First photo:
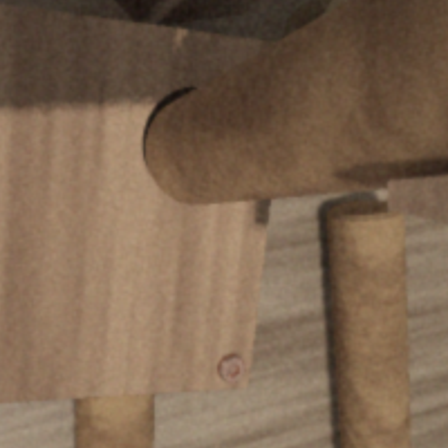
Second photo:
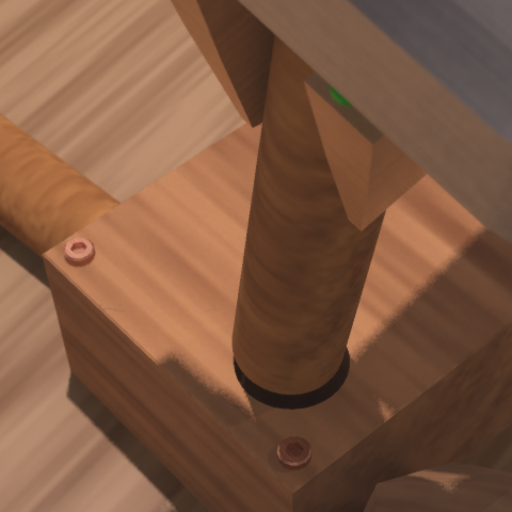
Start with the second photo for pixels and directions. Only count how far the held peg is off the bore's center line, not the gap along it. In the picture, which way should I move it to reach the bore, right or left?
right
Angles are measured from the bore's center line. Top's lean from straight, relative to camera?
9° toward the camera.
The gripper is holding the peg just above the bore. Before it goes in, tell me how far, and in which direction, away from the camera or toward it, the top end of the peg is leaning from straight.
9 degrees, toward the camera
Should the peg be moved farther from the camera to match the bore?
No
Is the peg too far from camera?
Yes
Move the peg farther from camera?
No
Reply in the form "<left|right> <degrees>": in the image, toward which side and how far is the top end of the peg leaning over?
right 7
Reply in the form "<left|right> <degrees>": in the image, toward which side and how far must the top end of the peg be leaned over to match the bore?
left 7
